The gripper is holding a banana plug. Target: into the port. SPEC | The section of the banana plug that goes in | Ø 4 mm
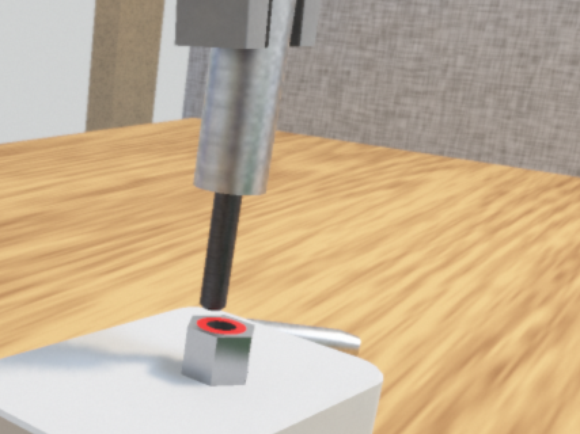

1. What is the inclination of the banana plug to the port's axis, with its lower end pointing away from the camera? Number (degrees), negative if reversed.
-1.3

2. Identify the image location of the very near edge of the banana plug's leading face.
(211, 311)

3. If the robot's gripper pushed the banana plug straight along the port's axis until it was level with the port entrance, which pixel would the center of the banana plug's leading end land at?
(211, 314)

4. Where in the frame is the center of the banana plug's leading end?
(212, 308)

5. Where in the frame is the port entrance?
(221, 325)

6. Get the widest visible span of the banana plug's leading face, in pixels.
19

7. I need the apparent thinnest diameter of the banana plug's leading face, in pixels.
5

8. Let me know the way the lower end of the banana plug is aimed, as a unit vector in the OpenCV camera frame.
[-0.09, 0.94, 0.33]

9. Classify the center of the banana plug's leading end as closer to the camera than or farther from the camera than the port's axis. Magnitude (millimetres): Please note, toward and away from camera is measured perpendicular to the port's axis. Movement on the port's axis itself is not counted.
4 mm farther
